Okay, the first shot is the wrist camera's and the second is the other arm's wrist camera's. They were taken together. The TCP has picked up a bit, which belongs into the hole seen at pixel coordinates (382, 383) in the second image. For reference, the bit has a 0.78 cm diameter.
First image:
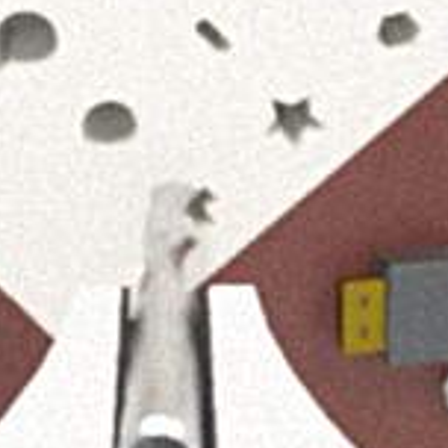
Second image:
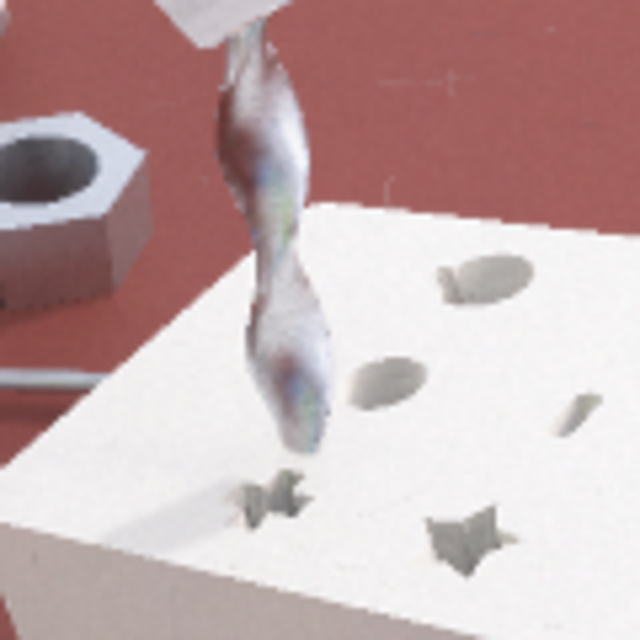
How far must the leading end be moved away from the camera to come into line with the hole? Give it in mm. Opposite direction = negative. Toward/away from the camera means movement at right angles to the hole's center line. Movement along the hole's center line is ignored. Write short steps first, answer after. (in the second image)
The second image: leading end at (300, 438), hole at (382, 383)
The first image: leading end at (172, 192), hole at (109, 127)
Let g be the gap along the axis, d the offset away from the second image's camera, and s the offset to the right in the second image
s ≈ -8.7 mm
In the second image it looks -2.8 mm out along the axis: 0.86 g + 0.51 d + 0.01 s = -2.8
In the first image it looks 9.3 mm across the axis (right is positive): -1.0 d + 0.09 s = 9.3
Solving: g = 2.8 mm, d = -10.1 mm
So: +10.1

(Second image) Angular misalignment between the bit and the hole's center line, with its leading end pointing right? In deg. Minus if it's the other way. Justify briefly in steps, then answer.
Leading end at (300, 438)
30 mm back along its center line: (258, 120)
If it were straight, that would be at (209, 142)
The difference has a component of 52.4 px right
At about 12.06 px/mm, that's 52.4 / 12.06 = 4.3 mm
Its rear end leans asin(4.3 / 30) = 8° that way, so its leading end points left
So: -8

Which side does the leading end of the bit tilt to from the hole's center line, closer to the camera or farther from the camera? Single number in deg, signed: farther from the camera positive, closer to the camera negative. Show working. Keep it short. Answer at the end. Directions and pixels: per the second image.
If it were straight, the bit would be seen about 58° from end-on
It's seen about 63° from end-on
Its rear end leans 63 - 58 = 5° farther from the camera, so its leading end points closer to the camera
So: -5
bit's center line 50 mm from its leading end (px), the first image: (164, 351)
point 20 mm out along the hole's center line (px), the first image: (110, 192)
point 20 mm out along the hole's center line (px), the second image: (331, 198)
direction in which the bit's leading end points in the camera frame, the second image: [0.10, 0.92, 0.38]
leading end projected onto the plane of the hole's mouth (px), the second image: (308, 465)
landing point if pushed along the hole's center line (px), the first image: (171, 183)
